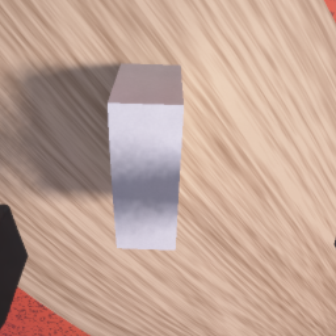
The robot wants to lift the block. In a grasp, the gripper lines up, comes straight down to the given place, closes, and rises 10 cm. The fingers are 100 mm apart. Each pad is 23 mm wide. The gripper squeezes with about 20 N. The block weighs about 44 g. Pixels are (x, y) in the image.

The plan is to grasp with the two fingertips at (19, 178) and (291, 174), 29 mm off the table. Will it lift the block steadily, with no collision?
Yes.
